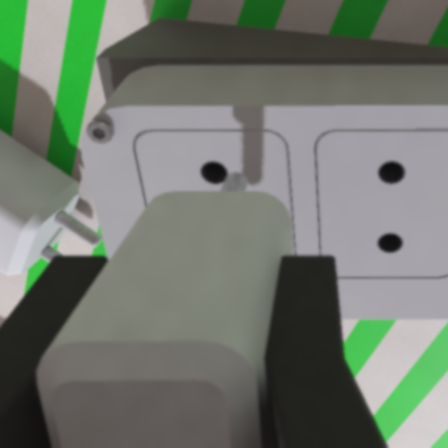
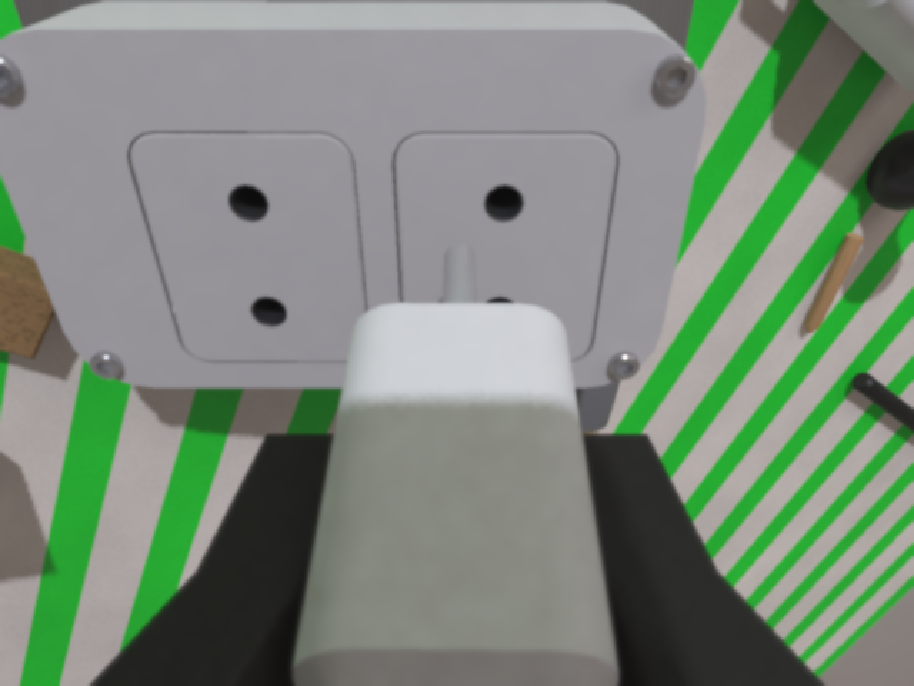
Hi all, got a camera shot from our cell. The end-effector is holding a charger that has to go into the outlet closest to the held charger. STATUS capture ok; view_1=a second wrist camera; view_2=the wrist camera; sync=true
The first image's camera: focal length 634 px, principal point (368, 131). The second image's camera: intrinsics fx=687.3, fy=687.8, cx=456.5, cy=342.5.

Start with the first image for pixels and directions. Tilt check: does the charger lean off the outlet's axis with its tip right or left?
right
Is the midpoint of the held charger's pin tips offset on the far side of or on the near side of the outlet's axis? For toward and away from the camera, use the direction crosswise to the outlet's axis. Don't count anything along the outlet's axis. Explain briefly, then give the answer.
The first image: tip at (240, 222), outlet at (219, 209)
The second image: tip at (459, 307), outlet at (501, 260)
Let g be the gap along the axis, d the offset away from the first image's camera, and s the offset to the right in the first image
s ≈ 5.1 mm
In the first image it looks 1.4 mm out along the axis: 0.62 g + 0.79 d - 0.02 s = 1.4
In the second image it looks 6.1 mm out along the axis: 0.48 g - 0.78 d - 0.4 s = 6.1
Solving: g = 8.8 mm, d = -5.0 mm
Final answer: near side
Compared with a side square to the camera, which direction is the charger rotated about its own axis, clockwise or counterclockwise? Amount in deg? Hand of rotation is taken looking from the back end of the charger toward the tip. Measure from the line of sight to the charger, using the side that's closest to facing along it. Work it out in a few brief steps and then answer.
Across its tip, its midline runs from (230, 222) to (250, 222)
Square to the camera, that would run from (230, 219) to (250, 226)
So it's rolled about 22° counterclockwise
Final answer: counterclockwise, 22 degrees
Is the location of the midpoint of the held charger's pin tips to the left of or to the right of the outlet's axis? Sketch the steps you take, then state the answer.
Tip at (240, 222), outlet at (219, 209)
Gap along the axis ≈ 8.8 mm
Pushed straight in, it lands at (247, 198)
Its miss has a component of 23.5 px right
Scale that way ≈ 4.65 px/mm
Offset = 23.5 / 4.65 = 5.1 mm
Final answer: right
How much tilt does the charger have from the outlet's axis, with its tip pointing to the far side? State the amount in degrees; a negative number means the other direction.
8
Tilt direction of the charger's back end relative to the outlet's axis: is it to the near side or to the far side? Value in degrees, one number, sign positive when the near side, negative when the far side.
8
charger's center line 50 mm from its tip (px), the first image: (172, 408)
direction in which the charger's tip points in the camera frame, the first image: [-0.01, -0.35, 0.94]
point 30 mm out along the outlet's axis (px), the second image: (514, 380)
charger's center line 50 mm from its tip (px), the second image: (456, 651)
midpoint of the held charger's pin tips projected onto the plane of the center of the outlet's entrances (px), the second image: (459, 277)
